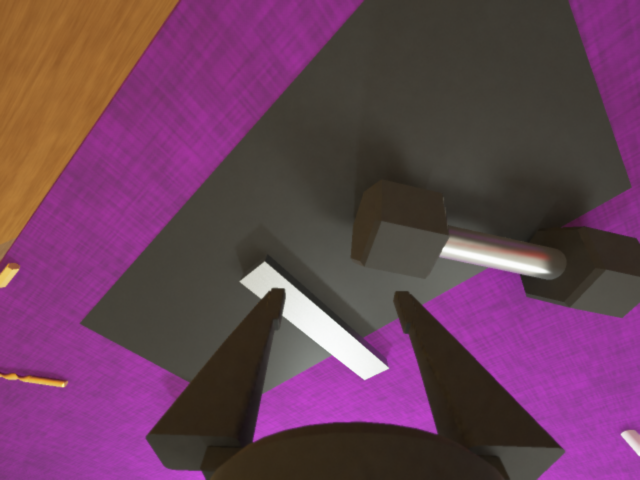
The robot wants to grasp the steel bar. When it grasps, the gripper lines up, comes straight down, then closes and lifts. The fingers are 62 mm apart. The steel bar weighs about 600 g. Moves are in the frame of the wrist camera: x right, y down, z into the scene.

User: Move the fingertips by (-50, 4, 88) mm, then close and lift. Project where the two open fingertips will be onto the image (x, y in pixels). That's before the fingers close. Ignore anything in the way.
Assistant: (245, 278) and (311, 279)

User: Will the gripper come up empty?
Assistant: Yes
